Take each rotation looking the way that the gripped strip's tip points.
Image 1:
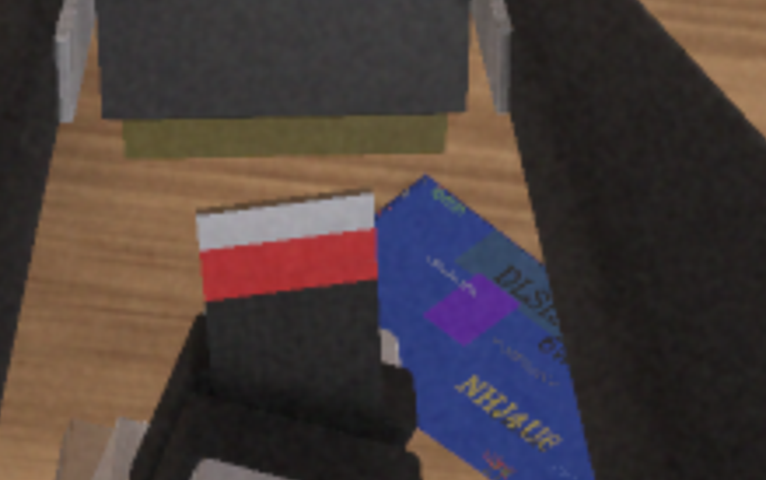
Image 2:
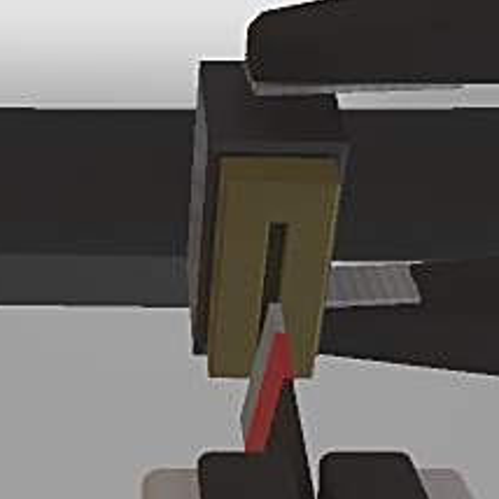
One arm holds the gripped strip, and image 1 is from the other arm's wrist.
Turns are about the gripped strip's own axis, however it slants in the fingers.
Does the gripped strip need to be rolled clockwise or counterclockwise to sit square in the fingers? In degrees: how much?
counterclockwise, 6.9°

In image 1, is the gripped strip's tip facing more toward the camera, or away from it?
toward

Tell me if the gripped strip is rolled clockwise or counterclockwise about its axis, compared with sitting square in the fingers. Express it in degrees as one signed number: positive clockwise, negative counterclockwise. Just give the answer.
6.9
